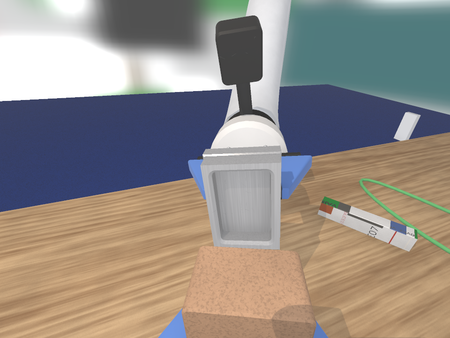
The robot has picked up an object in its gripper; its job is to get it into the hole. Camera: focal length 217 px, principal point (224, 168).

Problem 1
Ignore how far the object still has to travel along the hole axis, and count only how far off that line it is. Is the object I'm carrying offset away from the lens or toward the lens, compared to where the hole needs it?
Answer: It's offset toward the lens.
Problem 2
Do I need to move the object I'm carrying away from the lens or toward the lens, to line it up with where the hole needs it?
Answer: I need to move it away from the lens.
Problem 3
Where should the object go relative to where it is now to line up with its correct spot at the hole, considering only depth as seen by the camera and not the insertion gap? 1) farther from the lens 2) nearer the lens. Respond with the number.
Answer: 1
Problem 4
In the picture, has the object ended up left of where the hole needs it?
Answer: No
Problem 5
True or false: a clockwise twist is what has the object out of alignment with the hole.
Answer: True
